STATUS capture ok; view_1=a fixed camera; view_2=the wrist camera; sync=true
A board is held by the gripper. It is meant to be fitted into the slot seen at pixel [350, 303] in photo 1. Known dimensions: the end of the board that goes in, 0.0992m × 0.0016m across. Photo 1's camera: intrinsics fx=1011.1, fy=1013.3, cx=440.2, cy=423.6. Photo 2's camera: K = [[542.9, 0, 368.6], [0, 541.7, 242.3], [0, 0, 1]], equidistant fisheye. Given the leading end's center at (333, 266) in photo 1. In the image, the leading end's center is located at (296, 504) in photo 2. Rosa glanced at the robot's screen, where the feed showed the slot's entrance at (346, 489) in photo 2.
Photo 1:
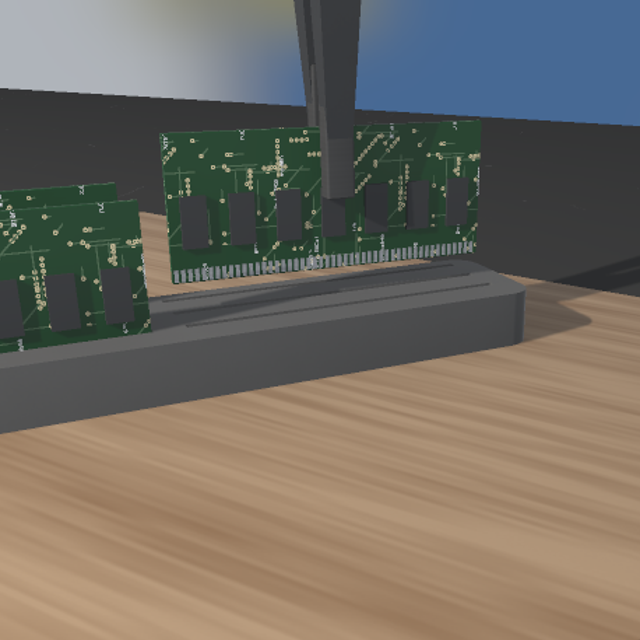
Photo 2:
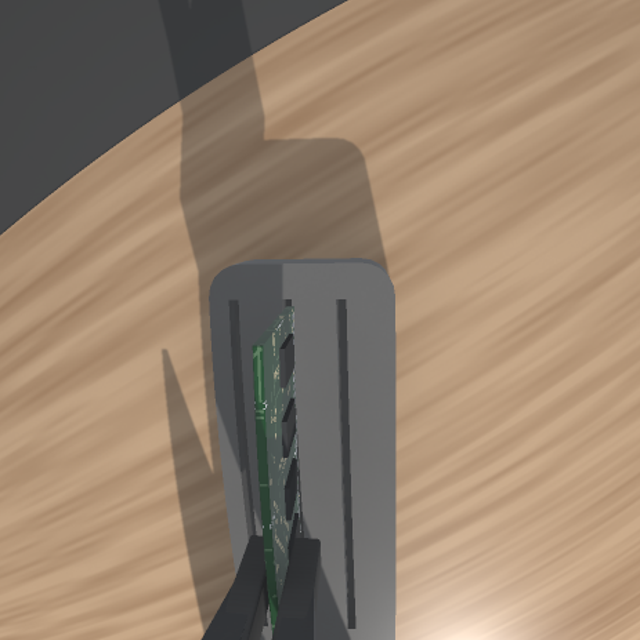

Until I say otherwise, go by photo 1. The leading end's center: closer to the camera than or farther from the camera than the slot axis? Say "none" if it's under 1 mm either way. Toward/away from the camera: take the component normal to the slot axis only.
farther
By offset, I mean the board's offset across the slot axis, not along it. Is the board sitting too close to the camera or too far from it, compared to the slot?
Too far
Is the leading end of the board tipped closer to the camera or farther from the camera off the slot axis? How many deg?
farther, 1°
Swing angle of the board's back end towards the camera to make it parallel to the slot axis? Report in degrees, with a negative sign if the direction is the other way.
-1
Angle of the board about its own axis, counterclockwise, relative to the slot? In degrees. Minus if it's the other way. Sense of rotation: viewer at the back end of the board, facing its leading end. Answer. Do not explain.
-1
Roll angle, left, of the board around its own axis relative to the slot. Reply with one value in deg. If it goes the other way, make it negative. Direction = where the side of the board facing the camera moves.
1
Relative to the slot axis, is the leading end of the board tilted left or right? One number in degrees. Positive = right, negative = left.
-1
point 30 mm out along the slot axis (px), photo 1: (347, 203)
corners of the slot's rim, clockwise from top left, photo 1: (191, 324), (485, 283), (489, 285), (193, 326)
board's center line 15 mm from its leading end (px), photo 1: (333, 218)
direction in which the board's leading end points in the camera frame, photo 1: [-0.03, 0.91, 0.41]
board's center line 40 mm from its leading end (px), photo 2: (275, 605)
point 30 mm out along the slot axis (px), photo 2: (342, 554)
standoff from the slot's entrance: 8 mm
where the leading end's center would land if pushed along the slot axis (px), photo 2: (299, 488)
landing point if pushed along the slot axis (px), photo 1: (334, 293)
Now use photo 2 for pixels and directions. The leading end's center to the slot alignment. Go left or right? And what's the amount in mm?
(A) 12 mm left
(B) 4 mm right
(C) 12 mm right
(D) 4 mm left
C
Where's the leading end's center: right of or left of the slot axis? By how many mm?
left, 12 mm
